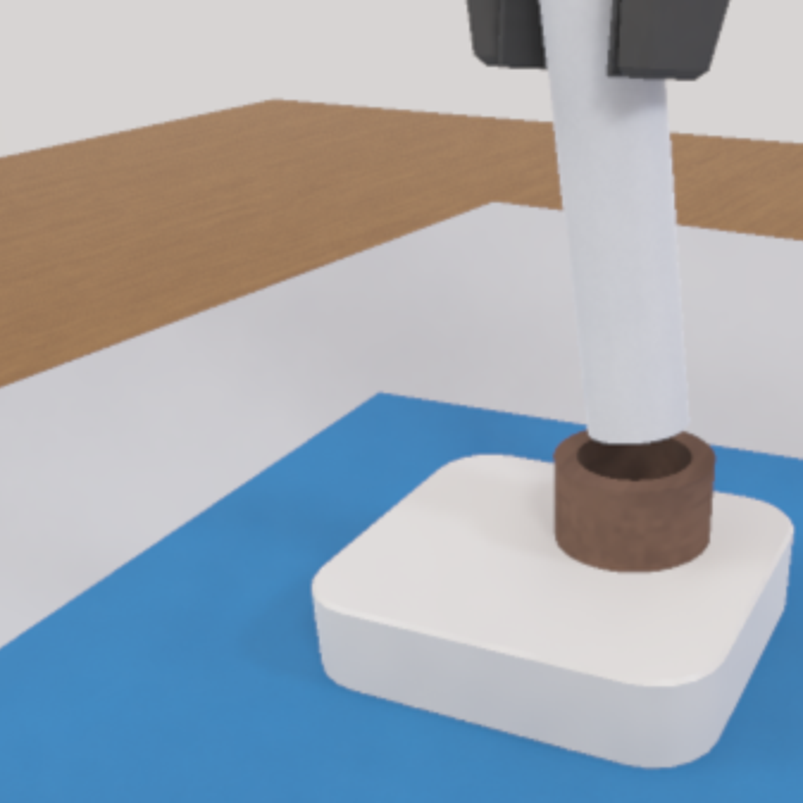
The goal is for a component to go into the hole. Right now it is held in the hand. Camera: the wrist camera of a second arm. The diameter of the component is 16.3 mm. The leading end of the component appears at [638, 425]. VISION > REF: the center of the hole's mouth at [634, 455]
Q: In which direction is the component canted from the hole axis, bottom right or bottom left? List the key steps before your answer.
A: Bottom at [638, 425]
50 mm back along its center line: [607, 86]
If it were straight, that would be at [648, 86]
The difference has a component of 40.8 px left
At about 7.24 px/mm, that's 40.8 / 7.24 = 5.6 mm
Its top leans asin(5.6 / 50) = 6° that way, so its bottom points right
Answer: right

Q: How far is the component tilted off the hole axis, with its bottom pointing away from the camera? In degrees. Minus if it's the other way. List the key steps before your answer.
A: If it were straight, the component would be seen about 67° from end-on
It's seen about 71° from end-on
Its top leans 71 - 67 = 4° farther from the camera, so its bottom points closer to the camera
Answer: -4
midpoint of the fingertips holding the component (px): [588, 73]
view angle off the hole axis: 65°
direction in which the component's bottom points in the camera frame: [0.13, 0.88, 0.45]
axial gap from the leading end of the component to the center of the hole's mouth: 4.9 mm
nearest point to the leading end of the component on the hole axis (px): [634, 427]
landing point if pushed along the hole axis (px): [637, 453]
